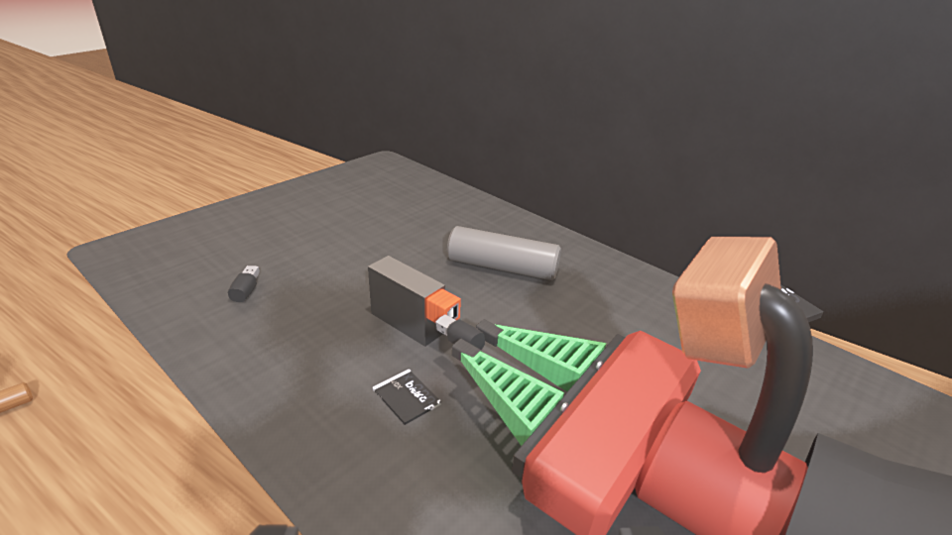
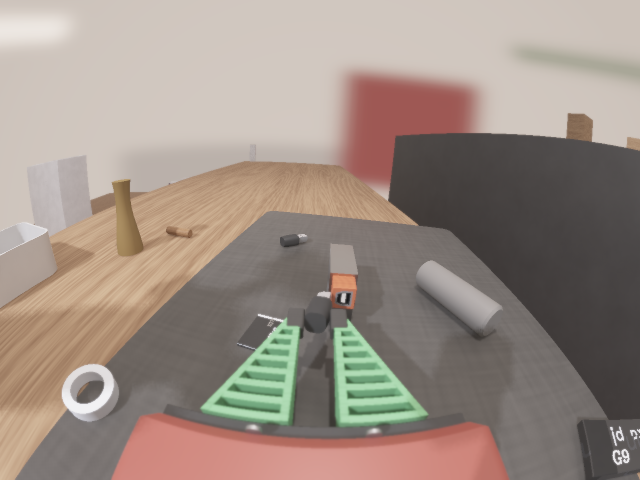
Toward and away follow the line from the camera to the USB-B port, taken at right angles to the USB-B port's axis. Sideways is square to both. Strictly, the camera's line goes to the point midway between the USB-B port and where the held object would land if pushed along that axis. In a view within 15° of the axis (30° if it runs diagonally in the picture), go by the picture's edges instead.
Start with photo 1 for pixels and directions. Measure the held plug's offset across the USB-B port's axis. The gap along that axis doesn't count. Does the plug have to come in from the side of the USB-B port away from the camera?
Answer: No
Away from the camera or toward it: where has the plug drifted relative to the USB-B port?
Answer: Toward it
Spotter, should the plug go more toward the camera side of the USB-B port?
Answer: No
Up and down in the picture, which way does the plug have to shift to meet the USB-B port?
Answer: Up
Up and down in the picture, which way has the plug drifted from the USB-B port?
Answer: Down
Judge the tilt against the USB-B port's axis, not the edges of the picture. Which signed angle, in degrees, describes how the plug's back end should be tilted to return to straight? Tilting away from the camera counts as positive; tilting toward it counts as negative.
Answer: +11.8°
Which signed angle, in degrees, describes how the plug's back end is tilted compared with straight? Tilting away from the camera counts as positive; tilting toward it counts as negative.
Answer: -11.8°
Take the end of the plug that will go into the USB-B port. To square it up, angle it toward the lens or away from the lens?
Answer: Toward the lens
